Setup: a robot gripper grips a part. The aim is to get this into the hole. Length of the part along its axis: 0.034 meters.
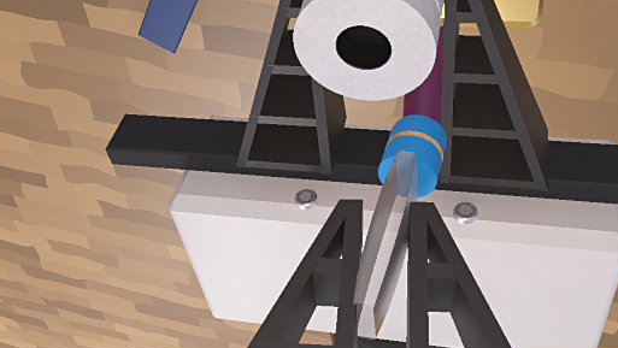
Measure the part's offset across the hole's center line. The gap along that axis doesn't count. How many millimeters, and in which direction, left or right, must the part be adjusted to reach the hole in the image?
11.1 mm, left
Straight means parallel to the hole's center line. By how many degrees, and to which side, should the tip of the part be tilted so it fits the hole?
5° to the left
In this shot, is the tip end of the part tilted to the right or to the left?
It's tilted to the right.
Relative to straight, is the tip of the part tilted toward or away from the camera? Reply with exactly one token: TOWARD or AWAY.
AWAY
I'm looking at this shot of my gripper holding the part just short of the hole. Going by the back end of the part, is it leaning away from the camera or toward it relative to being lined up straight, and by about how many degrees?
Toward the camera, 4°
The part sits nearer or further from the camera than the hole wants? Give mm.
Further, 3.8 mm.
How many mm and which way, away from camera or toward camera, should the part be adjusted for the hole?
3.8 mm toward the camera.
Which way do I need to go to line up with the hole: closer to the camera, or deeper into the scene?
Closer to the camera.
